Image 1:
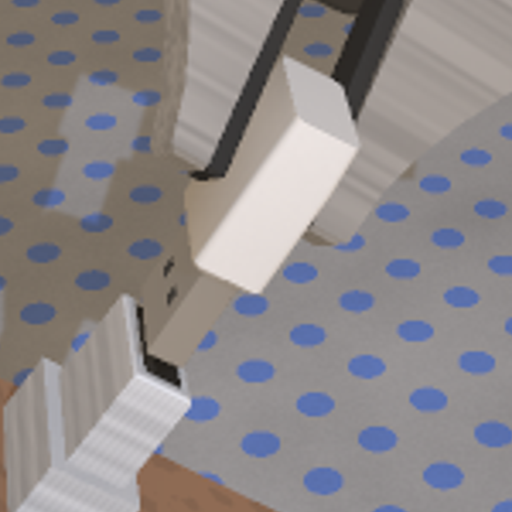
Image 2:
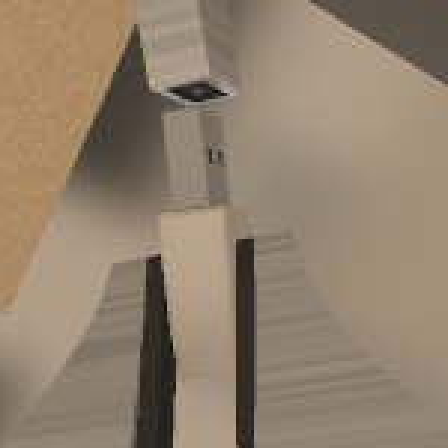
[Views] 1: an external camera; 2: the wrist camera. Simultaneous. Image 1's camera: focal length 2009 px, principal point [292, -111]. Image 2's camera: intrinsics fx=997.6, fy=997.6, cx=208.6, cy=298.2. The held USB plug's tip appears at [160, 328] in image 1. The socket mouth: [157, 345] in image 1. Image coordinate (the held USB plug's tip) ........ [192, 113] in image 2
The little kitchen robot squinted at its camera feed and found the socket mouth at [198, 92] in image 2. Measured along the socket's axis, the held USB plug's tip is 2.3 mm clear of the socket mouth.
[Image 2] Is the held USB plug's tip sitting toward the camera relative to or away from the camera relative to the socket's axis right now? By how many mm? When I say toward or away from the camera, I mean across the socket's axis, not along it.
away, 0.9 mm

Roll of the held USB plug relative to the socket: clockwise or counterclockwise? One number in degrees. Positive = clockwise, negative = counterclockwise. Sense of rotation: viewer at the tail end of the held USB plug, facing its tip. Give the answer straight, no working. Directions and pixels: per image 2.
+2

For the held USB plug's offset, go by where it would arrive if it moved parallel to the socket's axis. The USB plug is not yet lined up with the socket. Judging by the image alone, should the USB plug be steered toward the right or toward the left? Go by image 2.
Toward the right

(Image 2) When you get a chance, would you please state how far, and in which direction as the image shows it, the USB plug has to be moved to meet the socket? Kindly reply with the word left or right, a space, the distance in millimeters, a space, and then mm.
right 1.2 mm

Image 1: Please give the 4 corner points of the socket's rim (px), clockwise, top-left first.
[135, 303], [169, 321], [181, 389], [145, 371]

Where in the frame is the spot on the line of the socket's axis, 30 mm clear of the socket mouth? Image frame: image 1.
[321, 140]

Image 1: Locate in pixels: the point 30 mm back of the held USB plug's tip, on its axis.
[310, 115]

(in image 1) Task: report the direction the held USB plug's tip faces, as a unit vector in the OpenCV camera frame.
[-0.54, 0.80, 0.27]

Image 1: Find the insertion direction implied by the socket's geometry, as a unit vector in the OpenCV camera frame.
[-0.59, 0.77, 0.24]

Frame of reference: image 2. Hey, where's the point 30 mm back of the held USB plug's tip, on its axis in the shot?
[220, 354]

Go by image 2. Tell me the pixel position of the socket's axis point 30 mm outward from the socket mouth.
[240, 333]

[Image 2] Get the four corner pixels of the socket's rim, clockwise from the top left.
[164, 89], [202, 80], [229, 94], [194, 103]

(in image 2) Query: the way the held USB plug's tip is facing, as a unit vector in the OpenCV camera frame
[-0.11, -0.99, -0.05]

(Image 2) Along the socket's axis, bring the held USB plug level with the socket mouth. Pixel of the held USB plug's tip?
[189, 95]

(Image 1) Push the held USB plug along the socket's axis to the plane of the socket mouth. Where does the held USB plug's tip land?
[148, 343]

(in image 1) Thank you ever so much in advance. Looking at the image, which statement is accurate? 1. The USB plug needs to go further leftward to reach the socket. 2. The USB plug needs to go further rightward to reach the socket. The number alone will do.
2

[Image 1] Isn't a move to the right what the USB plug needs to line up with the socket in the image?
Yes
